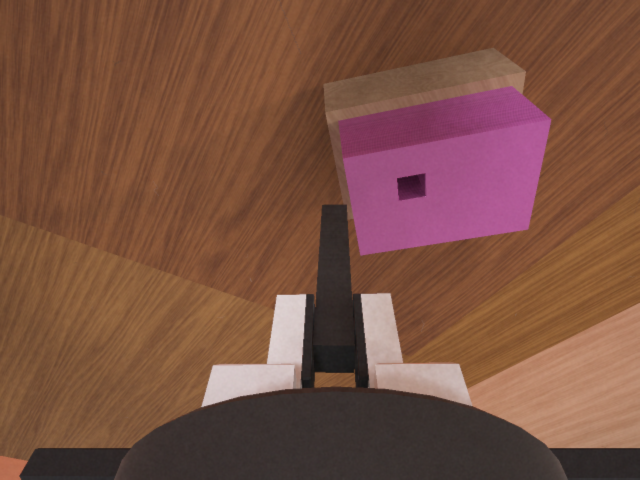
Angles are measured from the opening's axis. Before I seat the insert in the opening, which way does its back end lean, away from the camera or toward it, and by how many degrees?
Toward the camera, by 9 degrees.
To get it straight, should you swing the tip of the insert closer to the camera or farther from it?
closer
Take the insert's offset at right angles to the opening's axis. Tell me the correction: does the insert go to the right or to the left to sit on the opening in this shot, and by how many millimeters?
To the right, 36.5 millimeters
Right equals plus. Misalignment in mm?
-36.5 mm
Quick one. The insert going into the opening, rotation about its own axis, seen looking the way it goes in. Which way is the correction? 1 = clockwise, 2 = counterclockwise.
2
